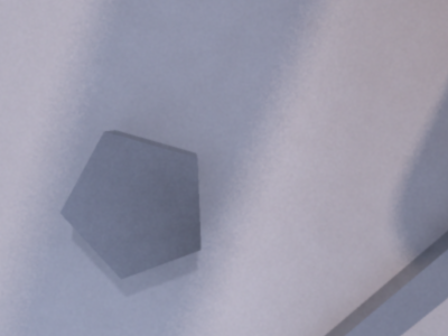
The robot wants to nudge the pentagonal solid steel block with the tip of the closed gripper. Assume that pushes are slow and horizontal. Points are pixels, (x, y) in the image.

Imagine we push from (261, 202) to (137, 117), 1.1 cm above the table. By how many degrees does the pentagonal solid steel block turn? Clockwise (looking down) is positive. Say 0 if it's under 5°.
-47
